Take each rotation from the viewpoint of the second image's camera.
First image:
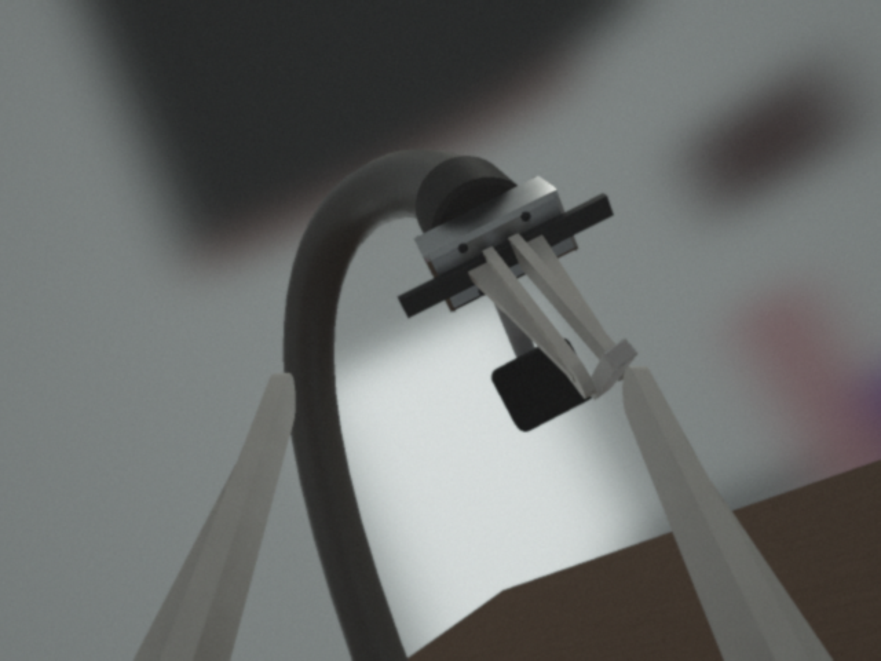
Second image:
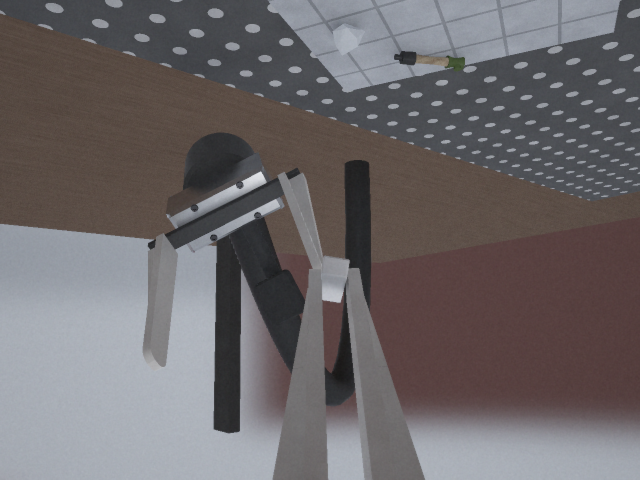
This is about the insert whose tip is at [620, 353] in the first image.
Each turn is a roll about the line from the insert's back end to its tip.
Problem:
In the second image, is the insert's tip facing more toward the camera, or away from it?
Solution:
away
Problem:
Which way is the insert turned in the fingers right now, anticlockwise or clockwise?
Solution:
clockwise
